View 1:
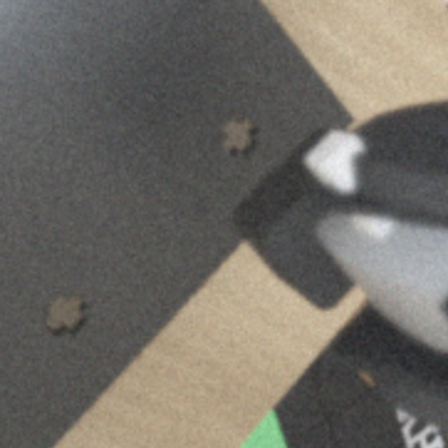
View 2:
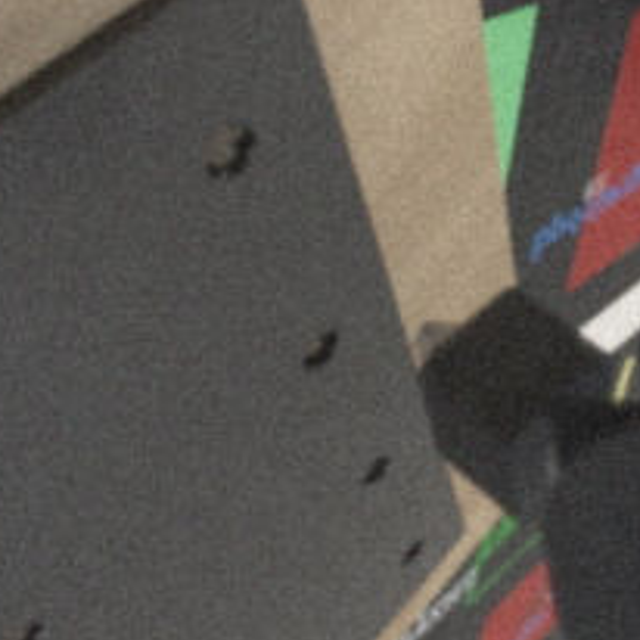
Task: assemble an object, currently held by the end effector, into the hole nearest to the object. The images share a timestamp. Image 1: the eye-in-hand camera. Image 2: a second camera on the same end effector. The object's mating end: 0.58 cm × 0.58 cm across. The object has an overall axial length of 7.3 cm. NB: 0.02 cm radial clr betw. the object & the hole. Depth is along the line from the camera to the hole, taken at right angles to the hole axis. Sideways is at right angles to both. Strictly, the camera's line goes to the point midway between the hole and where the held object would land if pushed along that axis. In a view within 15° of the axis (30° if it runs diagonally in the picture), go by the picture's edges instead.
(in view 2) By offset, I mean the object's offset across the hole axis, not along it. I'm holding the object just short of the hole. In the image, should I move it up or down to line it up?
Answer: up
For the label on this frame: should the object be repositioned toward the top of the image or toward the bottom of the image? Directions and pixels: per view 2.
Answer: Top
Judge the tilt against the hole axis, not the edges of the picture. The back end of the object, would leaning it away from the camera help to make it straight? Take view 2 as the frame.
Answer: Yes
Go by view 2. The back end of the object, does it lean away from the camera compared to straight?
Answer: No
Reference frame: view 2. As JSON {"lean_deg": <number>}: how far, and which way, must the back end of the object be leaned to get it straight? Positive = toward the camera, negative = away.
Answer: {"lean_deg": -2}
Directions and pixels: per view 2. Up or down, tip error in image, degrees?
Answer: Up 4°
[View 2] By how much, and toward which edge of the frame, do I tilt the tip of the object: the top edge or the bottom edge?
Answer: 4° toward the bottom edge
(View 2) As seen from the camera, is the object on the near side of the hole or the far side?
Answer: far
